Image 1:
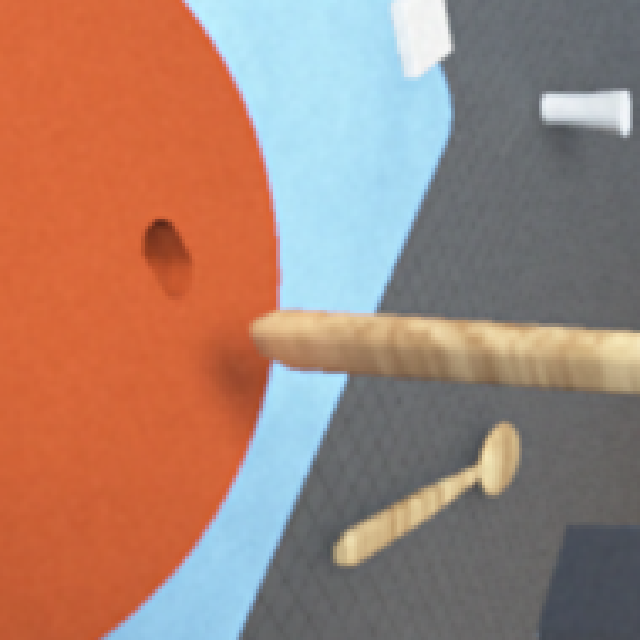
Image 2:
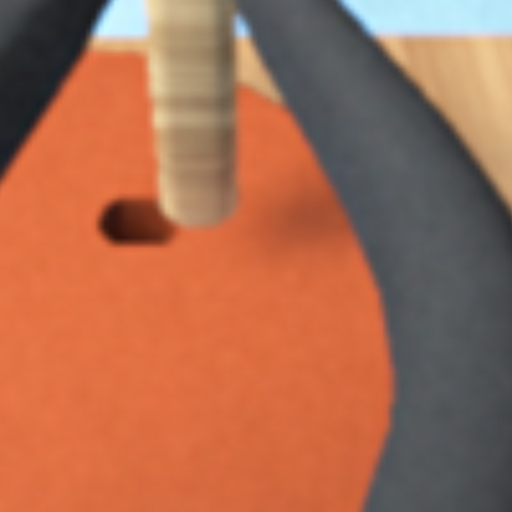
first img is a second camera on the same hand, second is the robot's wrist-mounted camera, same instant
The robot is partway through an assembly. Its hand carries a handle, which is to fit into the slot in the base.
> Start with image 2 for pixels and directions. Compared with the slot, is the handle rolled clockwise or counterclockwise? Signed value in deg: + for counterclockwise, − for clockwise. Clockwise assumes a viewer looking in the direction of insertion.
0
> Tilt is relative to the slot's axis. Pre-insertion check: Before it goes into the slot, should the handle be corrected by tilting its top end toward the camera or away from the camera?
Its top end should be tilted 2° away from the camera.
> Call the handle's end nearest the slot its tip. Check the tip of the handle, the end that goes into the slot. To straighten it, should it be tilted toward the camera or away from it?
Toward the camera
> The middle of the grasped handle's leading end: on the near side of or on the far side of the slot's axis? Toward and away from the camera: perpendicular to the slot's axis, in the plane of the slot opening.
near side
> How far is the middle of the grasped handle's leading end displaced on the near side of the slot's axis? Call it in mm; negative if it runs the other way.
6.6
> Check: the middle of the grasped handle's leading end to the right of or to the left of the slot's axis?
right
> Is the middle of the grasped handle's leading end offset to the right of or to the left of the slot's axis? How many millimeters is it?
8.2 mm right
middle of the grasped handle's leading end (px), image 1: (261, 337)
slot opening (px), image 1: (169, 259)
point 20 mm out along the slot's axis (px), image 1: (317, 265)
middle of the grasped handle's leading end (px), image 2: (201, 215)
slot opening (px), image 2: (140, 221)
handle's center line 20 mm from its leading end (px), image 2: (197, 137)
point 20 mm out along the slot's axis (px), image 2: (132, 143)
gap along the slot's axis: 11.8 mm
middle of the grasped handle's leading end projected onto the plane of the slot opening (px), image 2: (203, 260)
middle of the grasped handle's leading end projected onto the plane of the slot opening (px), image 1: (175, 334)
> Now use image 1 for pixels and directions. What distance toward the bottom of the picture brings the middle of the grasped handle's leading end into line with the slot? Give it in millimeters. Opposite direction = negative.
-10.4
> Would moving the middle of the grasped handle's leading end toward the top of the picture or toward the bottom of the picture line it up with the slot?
up
